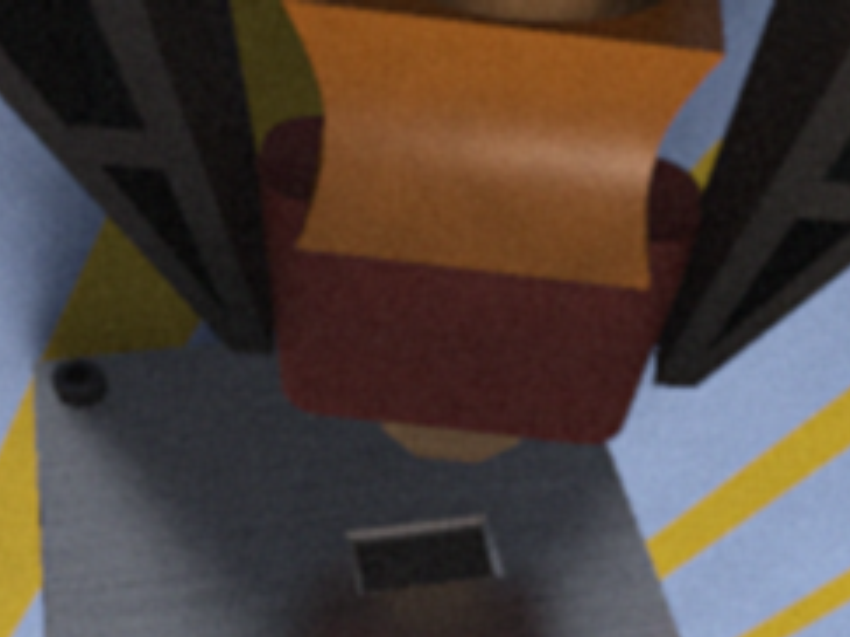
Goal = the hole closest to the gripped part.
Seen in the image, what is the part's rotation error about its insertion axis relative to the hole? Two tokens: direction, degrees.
clockwise 16
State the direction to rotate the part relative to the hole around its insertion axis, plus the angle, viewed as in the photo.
counterclockwise, 16°
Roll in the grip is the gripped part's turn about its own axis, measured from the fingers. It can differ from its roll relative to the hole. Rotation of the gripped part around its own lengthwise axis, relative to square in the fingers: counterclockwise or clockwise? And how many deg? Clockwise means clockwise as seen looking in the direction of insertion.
0 degrees
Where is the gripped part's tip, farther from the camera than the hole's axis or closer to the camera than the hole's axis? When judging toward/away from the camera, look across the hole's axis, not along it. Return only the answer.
farther
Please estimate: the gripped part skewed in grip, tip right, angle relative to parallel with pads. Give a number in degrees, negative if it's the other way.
-2
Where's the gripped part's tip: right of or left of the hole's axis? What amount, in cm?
right, 0.1 cm
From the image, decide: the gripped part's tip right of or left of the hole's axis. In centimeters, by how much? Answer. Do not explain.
right, 0.1 cm
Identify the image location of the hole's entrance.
(423, 553)
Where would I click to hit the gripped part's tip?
(447, 450)
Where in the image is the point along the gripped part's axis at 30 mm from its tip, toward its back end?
(495, 73)
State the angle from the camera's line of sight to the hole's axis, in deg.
41 degrees
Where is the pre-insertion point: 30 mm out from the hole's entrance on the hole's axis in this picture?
(449, 268)
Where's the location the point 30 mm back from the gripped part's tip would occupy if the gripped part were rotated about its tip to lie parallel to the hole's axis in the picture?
(488, 77)
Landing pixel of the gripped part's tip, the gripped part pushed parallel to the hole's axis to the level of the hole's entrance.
(440, 517)
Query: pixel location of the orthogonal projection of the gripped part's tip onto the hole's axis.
(429, 488)
